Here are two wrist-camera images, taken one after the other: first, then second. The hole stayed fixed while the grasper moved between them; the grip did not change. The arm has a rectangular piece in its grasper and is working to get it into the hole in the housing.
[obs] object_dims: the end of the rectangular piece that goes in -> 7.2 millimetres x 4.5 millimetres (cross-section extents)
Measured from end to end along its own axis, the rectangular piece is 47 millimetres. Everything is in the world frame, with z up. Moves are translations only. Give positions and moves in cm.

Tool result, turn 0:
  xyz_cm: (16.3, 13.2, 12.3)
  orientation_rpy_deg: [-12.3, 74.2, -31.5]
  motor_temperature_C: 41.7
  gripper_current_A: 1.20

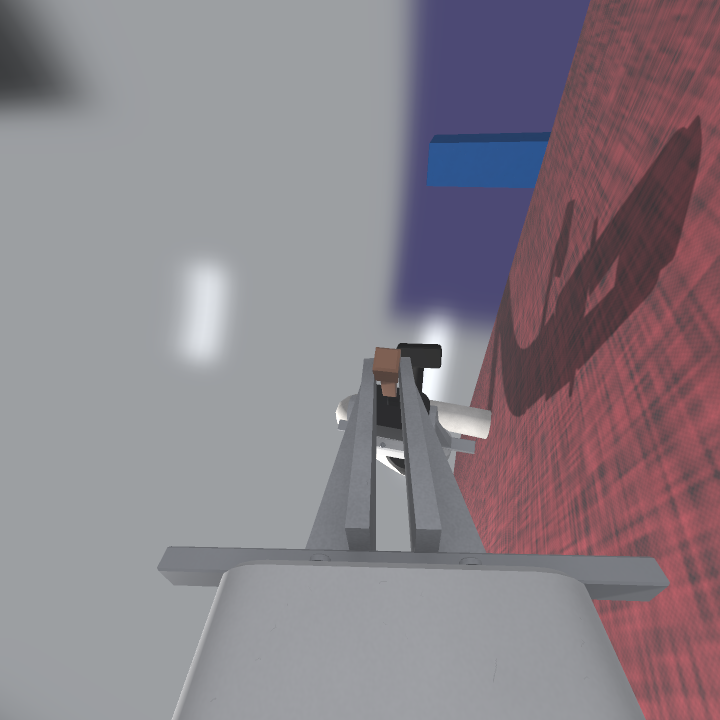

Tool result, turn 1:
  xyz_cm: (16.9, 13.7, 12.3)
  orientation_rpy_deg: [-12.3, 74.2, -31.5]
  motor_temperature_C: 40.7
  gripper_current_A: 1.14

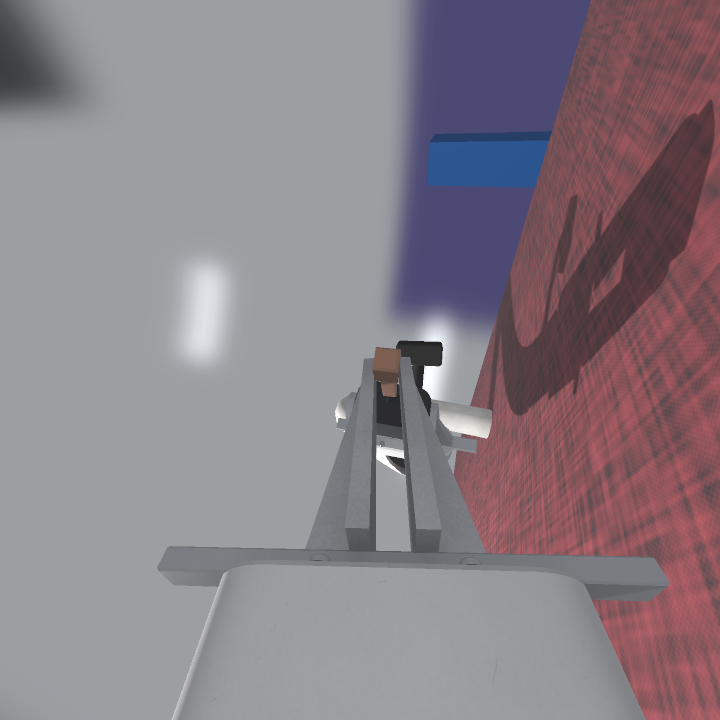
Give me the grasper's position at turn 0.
(16.3, 13.2, 12.3)
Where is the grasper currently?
(16.9, 13.7, 12.3)
